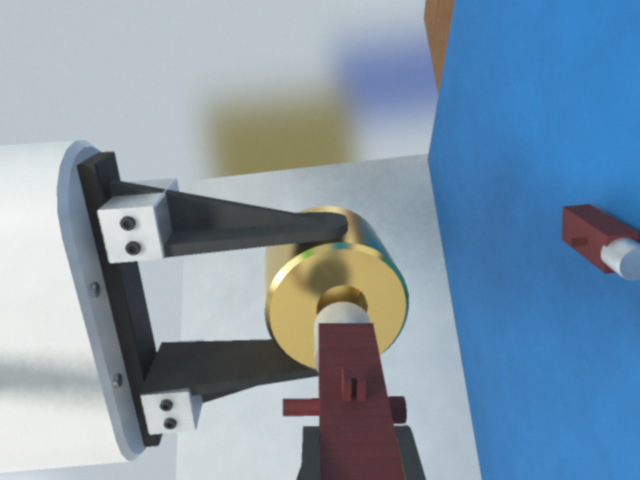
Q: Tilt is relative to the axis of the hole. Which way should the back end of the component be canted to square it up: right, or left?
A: It should be canted right.
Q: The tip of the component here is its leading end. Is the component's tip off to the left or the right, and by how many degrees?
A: The right, 6°
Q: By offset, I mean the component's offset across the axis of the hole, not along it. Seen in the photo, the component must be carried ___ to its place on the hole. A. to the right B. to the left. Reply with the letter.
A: A
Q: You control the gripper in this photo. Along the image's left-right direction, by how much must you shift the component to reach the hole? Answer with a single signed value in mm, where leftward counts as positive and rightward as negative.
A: -1.4 mm
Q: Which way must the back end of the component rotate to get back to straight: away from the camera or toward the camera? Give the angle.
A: Toward the camera, 2°
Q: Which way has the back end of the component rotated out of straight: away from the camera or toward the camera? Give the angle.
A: Away from the camera, 2°
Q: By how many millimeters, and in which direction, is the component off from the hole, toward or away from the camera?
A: 4.1 mm toward the camera
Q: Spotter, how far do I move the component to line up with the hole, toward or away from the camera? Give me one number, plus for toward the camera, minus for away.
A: -4.1 mm
